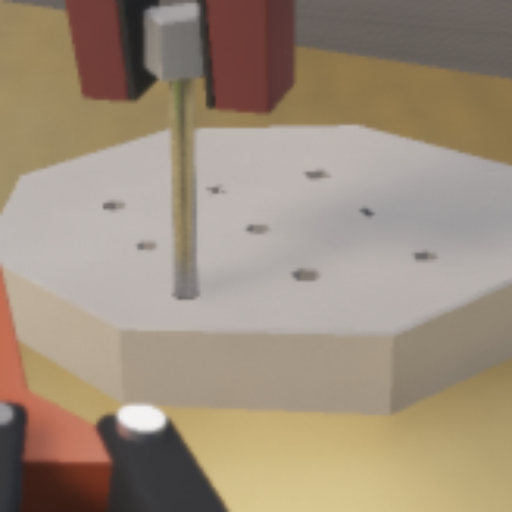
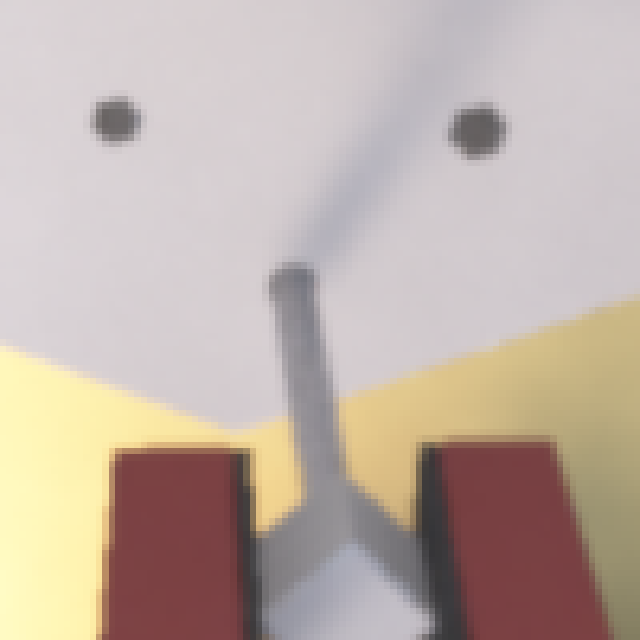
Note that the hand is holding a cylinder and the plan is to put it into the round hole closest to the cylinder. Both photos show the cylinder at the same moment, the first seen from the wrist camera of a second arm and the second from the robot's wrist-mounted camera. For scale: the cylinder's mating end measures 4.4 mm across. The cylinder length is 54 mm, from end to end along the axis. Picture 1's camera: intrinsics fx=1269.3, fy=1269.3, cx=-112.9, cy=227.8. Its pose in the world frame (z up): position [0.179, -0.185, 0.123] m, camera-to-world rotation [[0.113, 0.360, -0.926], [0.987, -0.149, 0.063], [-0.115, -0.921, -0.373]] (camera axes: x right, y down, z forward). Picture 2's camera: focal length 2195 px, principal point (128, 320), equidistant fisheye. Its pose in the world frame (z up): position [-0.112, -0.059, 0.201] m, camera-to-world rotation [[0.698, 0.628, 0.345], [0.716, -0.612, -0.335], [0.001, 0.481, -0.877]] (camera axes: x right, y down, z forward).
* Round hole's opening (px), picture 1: (185, 294)
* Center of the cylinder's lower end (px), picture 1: (185, 293)
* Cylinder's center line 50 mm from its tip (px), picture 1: (180, 32)
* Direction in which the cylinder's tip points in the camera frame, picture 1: [0.11, 0.92, 0.38]
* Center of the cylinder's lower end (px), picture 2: (292, 288)
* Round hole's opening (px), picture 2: (292, 287)
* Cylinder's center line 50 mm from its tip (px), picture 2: (343, 596)
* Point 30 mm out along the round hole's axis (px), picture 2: (316, 455)
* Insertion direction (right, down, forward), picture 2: [0.00, -0.48, 0.88]
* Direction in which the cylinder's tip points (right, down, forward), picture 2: [-0.01, -0.48, 0.88]
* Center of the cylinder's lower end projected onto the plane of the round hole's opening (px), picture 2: (292, 287)
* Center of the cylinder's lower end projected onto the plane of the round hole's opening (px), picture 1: (185, 294)
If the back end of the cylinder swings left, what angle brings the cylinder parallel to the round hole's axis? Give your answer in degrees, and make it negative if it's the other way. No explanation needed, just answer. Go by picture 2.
1
